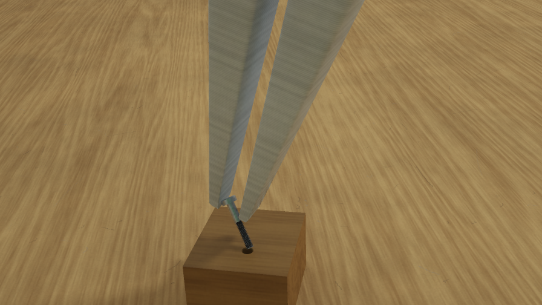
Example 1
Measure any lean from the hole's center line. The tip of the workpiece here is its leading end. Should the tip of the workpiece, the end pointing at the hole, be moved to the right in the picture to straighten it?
No
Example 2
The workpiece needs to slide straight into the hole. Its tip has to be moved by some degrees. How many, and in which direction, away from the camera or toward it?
29 degrees, away from the camera.
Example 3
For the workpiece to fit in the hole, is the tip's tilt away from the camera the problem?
No
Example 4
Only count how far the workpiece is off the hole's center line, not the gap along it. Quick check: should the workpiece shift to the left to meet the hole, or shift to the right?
It should shift to the left.
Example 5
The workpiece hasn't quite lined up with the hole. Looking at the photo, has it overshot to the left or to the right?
It has overshot to the right.
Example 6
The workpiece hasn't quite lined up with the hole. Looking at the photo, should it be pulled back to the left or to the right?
It should be pulled back to the left.
